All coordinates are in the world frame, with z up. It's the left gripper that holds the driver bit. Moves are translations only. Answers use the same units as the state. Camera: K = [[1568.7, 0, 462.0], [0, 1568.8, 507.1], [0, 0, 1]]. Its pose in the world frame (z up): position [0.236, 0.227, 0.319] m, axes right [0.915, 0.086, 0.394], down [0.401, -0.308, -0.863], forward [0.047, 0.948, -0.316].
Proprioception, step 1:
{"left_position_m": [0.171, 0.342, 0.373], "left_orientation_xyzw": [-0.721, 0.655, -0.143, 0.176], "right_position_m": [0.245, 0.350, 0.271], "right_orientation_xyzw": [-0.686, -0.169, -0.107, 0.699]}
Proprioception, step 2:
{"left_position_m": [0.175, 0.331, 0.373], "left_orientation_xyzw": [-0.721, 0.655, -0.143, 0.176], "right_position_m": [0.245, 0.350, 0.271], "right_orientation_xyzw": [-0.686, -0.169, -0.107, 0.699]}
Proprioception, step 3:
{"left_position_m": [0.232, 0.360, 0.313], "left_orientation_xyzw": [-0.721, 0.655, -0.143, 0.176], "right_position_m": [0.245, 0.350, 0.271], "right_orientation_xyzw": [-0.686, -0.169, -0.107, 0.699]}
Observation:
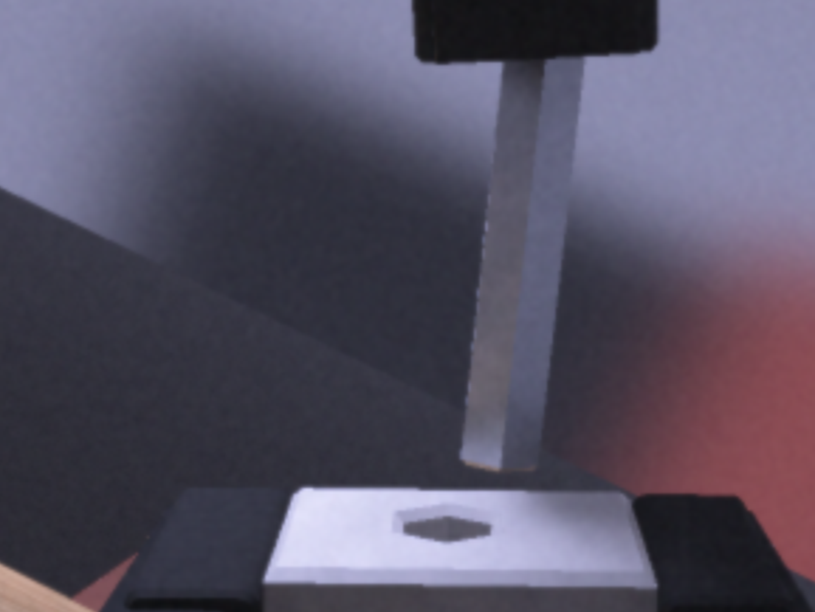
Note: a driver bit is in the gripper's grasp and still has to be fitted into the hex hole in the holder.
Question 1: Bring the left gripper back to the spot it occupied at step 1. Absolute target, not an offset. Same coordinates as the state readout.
[0.171, 0.342, 0.373]
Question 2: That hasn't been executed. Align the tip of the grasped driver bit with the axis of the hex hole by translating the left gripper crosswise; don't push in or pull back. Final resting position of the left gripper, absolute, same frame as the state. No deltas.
[0.229, 0.345, 0.312]
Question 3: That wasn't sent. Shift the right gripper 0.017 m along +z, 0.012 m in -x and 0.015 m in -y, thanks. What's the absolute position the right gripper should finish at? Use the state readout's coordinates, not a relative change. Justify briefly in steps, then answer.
Now at [0.245, 0.350, 0.271]
Move by [-0.012, -0.015, 0.017]
x: 0.245 - 0.012 = 0.233
y: 0.350 - 0.015 = 0.335
z: 0.271 + 0.017 = 0.288
=> [0.233, 0.335, 0.288]
